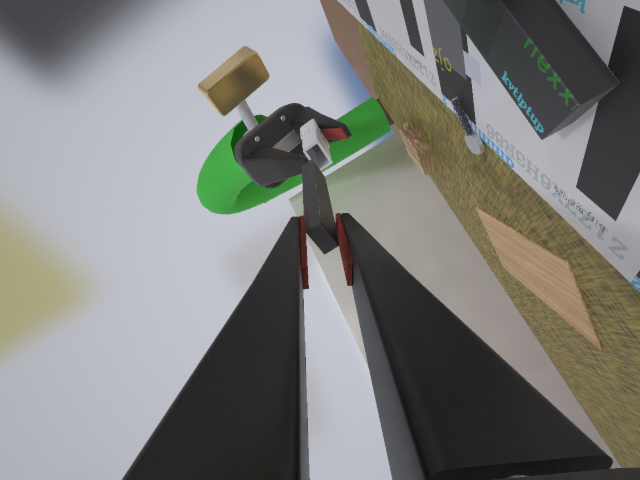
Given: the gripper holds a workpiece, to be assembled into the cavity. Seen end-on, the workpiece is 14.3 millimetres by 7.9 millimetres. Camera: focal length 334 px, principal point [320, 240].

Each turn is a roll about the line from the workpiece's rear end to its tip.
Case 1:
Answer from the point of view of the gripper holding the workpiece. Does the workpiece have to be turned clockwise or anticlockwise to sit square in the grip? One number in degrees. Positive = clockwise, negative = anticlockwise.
32

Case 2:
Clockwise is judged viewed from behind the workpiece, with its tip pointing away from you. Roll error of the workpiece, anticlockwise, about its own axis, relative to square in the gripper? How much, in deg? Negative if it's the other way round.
32
